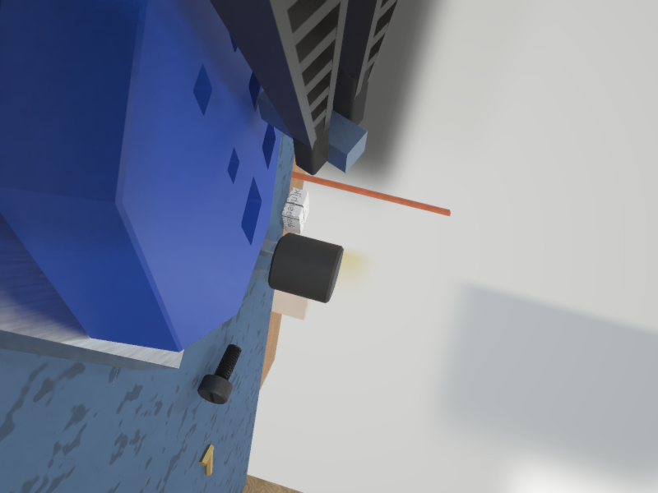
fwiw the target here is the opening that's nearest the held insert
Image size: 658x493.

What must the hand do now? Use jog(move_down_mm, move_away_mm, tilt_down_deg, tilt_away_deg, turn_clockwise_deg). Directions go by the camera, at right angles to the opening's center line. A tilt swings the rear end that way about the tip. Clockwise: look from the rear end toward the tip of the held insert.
jog(-3.6, -4.2, -21, 18, 0)
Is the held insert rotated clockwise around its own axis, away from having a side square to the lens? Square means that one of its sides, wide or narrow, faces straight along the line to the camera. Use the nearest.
yes
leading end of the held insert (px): (269, 98)
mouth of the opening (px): (256, 84)
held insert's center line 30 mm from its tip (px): (342, 144)
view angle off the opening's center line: 74.7°
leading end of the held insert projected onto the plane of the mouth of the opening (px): (259, 97)
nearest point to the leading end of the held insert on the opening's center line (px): (267, 86)
